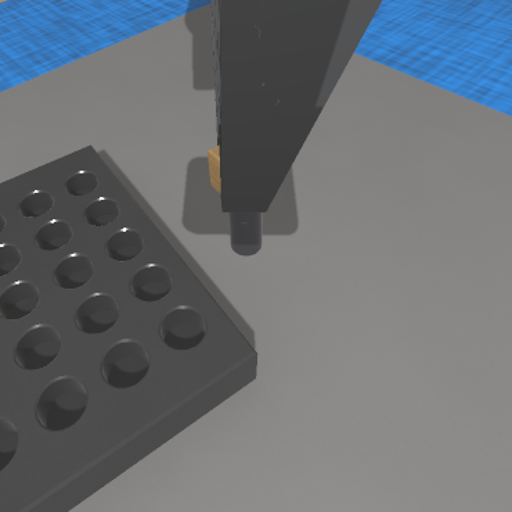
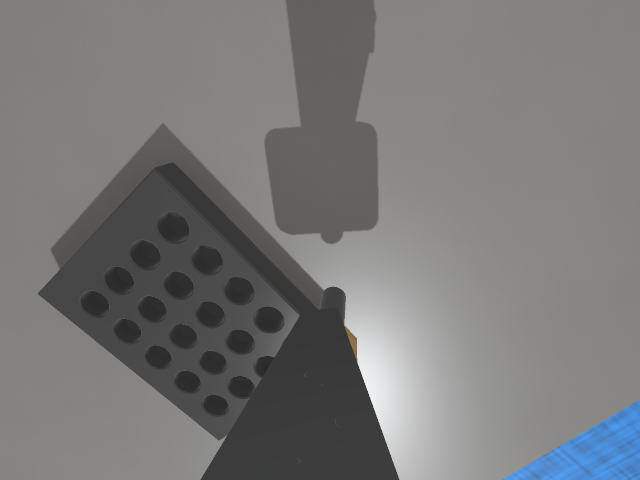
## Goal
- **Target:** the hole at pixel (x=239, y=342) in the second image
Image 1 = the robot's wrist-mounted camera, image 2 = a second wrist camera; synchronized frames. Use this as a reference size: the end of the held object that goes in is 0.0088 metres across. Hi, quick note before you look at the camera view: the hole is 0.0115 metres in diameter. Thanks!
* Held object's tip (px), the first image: (246, 243)
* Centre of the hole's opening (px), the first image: (97, 312)
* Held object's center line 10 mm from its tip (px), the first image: (245, 219)
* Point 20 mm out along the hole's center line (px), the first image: (80, 267)
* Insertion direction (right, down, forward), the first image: [0.07, 0.73, 0.68]
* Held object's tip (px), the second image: (333, 297)
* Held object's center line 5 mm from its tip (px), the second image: (332, 304)
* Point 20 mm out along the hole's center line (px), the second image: (223, 378)
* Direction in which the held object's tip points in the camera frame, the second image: [0.10, -0.35, 0.93]
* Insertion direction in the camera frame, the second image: [0.06, -0.34, 0.94]
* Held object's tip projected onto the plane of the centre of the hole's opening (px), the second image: (334, 292)
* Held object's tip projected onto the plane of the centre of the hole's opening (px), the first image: (246, 252)
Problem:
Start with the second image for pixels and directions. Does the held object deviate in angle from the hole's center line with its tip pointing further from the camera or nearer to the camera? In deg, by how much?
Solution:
Nearer, 1 degree
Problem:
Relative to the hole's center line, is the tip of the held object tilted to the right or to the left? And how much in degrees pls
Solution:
Right, 2 degrees
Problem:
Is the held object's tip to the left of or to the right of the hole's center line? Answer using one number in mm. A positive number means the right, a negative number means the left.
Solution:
29.6
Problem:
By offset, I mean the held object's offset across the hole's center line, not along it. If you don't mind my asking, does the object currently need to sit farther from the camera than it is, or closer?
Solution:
farther
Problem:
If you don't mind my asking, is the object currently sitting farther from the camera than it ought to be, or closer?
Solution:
closer
